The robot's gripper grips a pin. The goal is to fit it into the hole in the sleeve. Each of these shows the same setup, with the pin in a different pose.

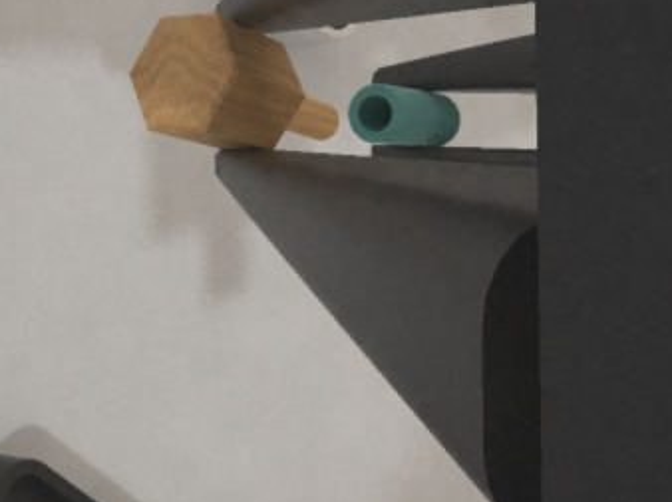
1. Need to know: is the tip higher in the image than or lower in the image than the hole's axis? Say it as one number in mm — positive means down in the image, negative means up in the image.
+2
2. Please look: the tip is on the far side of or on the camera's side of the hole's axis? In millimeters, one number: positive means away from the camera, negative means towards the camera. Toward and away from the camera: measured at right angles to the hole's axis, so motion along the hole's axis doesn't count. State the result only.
0
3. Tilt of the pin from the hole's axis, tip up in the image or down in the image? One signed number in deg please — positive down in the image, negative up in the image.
+7

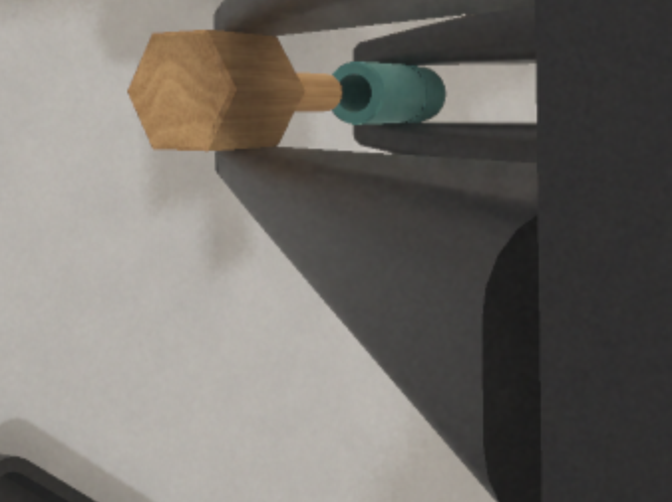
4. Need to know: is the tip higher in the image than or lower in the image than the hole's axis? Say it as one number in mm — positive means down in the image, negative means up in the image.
0
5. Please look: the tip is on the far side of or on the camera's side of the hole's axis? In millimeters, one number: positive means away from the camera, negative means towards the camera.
0
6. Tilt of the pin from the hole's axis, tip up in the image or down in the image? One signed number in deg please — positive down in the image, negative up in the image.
0
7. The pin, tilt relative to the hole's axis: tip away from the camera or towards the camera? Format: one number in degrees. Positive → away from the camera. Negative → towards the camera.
0

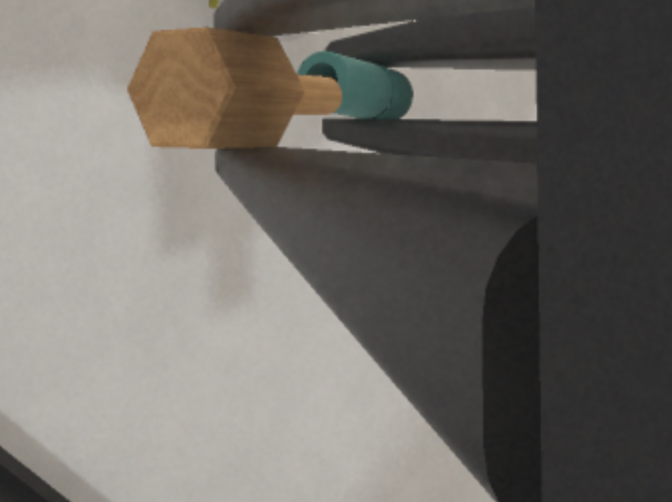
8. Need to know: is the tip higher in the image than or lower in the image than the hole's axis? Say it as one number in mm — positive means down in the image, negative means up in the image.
+2
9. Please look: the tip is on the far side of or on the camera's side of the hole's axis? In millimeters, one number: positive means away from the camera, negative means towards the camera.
-8
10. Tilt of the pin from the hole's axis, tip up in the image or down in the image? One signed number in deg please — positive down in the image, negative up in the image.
-4

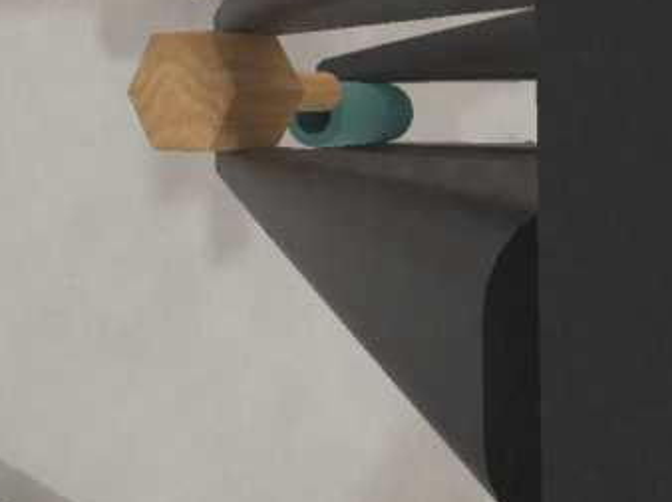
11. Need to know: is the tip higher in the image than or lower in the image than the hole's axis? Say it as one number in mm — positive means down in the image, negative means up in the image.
-3
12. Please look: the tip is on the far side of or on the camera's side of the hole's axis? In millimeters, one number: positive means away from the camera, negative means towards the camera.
-2
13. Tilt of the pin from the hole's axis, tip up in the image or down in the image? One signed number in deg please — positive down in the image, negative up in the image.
0
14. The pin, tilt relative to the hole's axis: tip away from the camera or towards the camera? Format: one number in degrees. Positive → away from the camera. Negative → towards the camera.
0

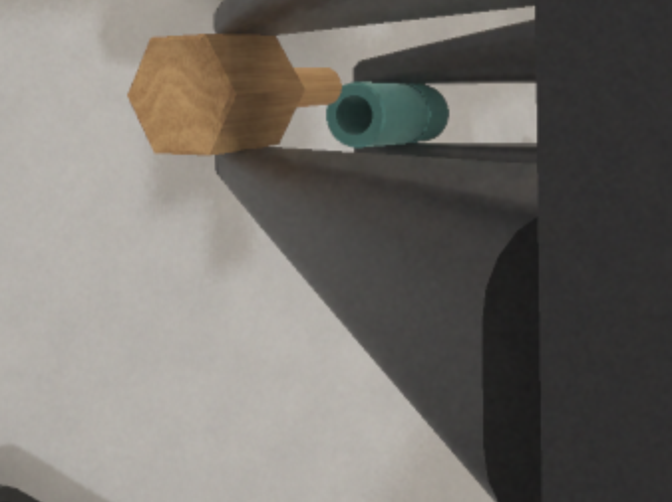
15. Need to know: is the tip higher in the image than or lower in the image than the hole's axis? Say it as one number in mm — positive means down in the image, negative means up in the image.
-4
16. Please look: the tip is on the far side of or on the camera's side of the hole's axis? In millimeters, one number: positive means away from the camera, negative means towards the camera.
+2
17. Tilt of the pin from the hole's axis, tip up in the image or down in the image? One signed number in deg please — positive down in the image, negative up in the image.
-2
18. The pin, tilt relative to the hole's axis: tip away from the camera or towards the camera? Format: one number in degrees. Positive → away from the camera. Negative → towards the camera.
0

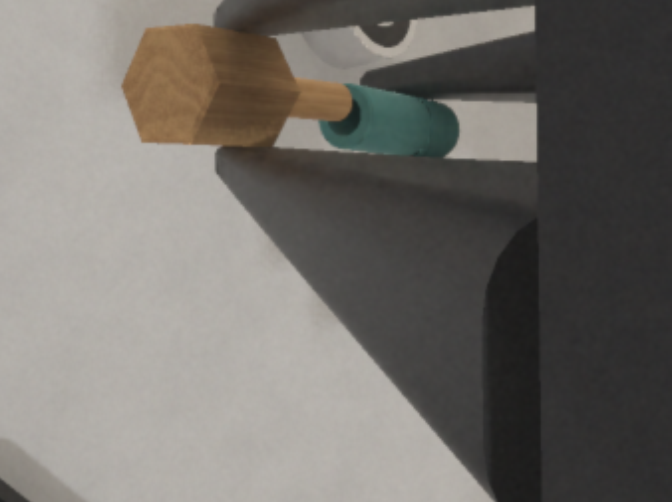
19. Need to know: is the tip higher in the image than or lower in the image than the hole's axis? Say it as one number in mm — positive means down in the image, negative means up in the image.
-2
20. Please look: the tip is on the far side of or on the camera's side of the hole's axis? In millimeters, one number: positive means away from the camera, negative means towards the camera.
-1
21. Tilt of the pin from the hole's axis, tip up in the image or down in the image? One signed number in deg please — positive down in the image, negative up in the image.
-3
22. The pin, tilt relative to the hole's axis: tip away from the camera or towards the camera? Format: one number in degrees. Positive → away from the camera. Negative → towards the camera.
+3

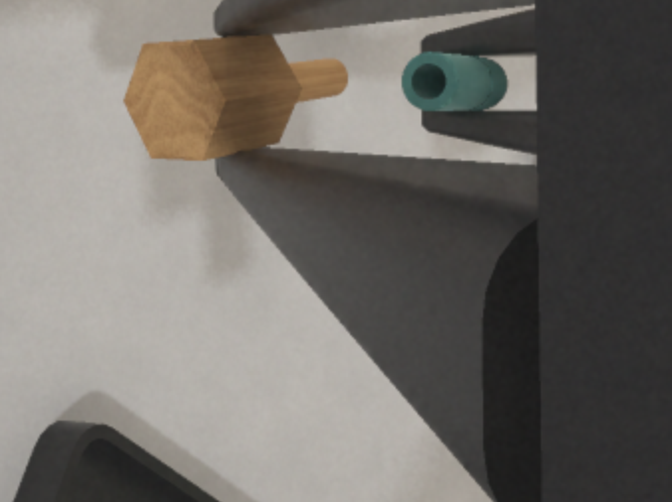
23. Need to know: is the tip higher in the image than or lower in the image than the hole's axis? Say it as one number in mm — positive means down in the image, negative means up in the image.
0
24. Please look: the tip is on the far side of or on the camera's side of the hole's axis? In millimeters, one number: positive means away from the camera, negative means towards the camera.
+4
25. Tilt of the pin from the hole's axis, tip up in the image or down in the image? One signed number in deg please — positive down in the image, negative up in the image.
-6
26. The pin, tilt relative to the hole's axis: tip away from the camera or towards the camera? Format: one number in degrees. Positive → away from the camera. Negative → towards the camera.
-4

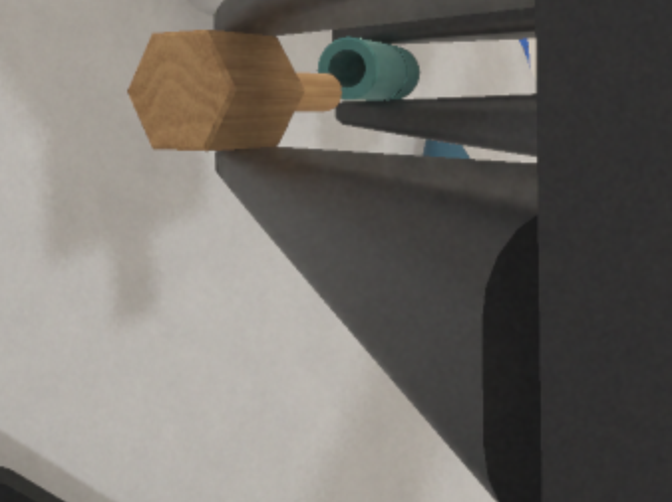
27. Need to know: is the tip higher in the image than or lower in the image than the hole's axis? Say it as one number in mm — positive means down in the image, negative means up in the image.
+4
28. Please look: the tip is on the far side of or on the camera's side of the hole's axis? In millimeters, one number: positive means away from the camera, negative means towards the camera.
0
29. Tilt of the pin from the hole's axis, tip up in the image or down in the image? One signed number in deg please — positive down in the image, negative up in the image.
-1
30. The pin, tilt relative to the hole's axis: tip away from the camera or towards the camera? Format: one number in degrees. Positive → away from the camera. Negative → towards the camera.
-8
